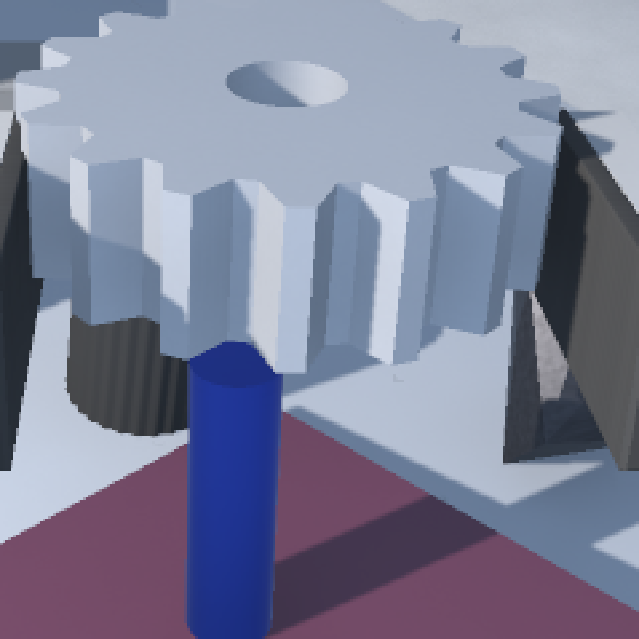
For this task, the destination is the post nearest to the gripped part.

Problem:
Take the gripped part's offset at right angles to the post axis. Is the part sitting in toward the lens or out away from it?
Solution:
in

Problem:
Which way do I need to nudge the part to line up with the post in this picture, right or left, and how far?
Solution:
Left, 4 mm
